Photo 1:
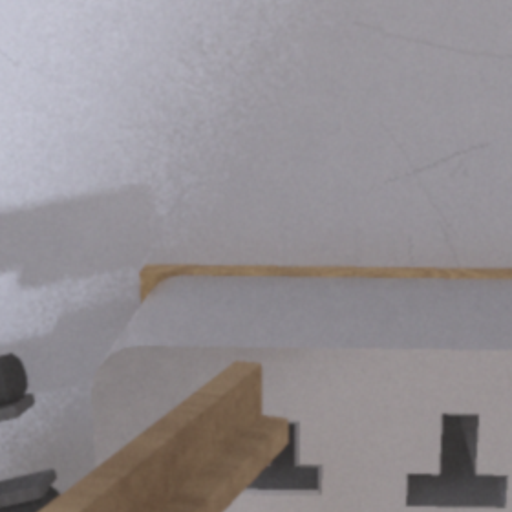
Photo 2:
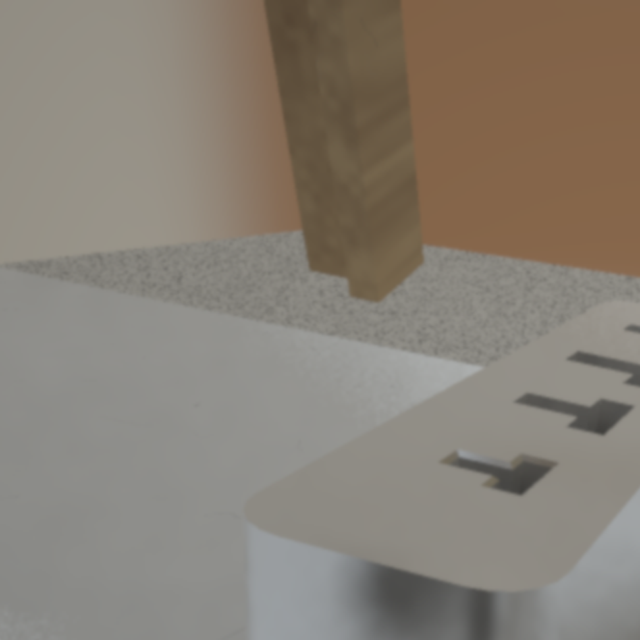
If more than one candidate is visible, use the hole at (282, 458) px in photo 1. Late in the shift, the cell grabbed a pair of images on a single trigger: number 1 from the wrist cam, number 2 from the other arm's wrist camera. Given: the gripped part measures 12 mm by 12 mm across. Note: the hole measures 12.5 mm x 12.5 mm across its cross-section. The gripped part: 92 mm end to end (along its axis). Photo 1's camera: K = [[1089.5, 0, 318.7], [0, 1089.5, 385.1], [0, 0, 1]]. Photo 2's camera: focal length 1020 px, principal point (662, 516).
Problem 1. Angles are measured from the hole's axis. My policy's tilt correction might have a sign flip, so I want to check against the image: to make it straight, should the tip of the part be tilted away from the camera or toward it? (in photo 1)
The tip should be tilted away from the camera.
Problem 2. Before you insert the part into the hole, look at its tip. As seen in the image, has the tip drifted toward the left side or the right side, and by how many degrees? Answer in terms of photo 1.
The right side, 16 degrees
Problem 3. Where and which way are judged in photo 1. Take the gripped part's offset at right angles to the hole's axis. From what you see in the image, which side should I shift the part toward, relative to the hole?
The right
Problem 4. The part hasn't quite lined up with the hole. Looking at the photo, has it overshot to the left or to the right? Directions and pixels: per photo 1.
It has overshot to the left.
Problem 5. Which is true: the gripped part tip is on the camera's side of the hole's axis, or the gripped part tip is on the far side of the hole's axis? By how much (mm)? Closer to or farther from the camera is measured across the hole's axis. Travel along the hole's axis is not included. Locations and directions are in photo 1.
18.2 mm to the camera's side
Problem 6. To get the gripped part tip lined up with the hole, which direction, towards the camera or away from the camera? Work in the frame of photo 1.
away
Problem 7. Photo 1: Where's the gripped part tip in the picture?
(249, 400)
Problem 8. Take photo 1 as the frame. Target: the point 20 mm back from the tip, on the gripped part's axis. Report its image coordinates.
(194, 449)
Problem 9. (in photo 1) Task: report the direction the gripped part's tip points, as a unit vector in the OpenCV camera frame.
[0.31, -0.31, 0.90]
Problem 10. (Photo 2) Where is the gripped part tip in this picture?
(359, 272)
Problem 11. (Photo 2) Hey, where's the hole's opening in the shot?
(494, 467)
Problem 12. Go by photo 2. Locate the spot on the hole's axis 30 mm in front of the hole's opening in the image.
(513, 246)
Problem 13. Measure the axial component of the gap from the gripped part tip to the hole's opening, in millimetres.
23.5
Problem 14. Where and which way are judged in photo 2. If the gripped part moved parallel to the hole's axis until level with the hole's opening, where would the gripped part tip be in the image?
(355, 444)
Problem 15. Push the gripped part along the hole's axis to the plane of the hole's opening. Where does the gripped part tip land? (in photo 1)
(260, 353)
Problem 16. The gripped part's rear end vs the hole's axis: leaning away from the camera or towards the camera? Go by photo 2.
towards
